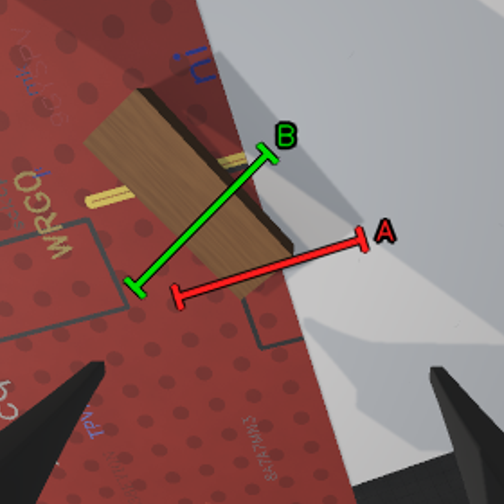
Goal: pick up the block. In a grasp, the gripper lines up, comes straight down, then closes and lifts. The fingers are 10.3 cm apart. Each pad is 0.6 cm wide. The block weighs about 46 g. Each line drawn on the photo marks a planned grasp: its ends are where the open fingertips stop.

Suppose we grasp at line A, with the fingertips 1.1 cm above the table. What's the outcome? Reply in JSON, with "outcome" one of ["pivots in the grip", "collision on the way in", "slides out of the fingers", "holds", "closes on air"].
{"outcome": "slides out of the fingers"}
